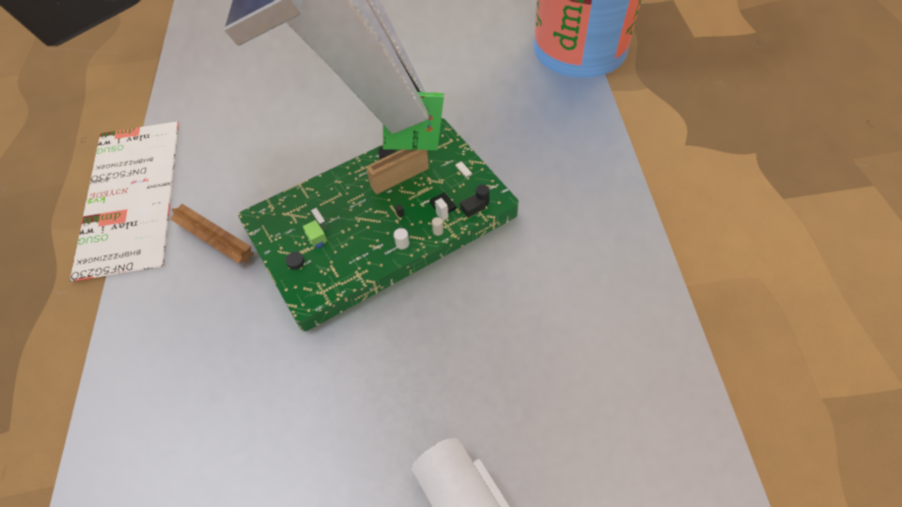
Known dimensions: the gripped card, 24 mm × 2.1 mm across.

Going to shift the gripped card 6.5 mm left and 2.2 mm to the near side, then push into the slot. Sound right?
Not yet. Tilt the gripped card's top 8 degrees left and 3 degrees to the far side, pivoting on its bottom. Roll it 28 degrees counterclockwise, as seen from its top. Then make that move, and guide it straight in.
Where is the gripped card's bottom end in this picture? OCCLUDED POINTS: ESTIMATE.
x=410, y=148
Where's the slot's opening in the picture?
x=396, y=156
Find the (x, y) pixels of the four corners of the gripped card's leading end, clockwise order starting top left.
x=382, y=145, x=437, y=146, x=437, y=150, x=382, y=149
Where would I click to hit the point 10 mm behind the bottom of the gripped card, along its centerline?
x=411, y=132
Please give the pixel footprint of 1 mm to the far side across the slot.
1.7
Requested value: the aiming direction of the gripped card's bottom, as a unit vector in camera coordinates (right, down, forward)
[-0.11, 0.54, 0.84]
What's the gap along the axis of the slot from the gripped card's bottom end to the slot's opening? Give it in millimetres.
1.8 mm
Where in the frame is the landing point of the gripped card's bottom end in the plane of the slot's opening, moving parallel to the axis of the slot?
x=410, y=151
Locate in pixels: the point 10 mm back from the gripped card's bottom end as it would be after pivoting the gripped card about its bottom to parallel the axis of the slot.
x=407, y=131
